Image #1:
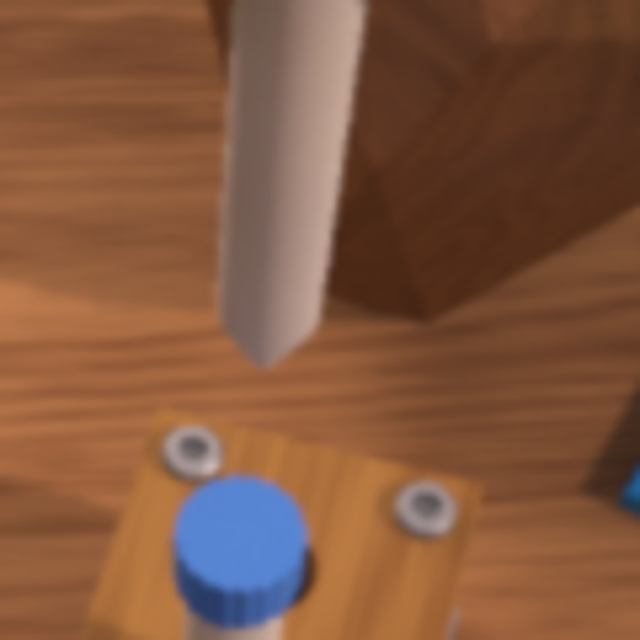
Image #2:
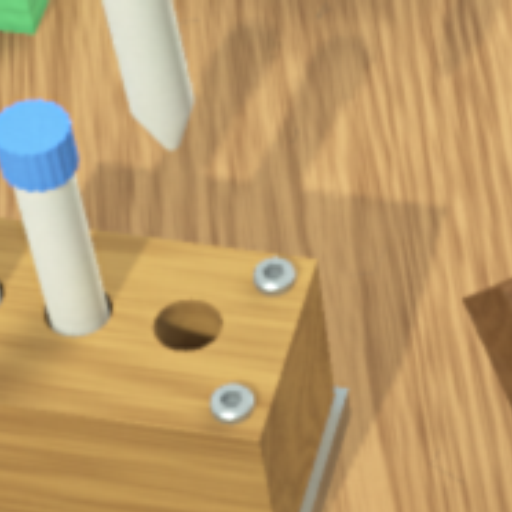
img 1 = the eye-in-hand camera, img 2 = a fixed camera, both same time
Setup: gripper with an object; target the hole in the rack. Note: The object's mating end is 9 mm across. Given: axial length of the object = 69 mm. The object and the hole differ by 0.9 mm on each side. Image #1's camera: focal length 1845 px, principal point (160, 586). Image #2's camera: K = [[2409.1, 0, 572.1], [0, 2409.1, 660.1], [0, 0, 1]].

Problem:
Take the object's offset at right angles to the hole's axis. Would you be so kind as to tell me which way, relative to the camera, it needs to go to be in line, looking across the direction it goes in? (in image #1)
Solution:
Toward the camera
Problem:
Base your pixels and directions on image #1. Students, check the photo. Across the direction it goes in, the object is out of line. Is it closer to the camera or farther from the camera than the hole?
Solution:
Farther
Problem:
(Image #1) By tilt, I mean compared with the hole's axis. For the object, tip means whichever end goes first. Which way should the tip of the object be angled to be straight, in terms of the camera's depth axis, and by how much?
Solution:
Toward the camera, 2°
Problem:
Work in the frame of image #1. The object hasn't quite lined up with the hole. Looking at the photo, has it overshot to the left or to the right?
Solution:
It has overshot to the left.
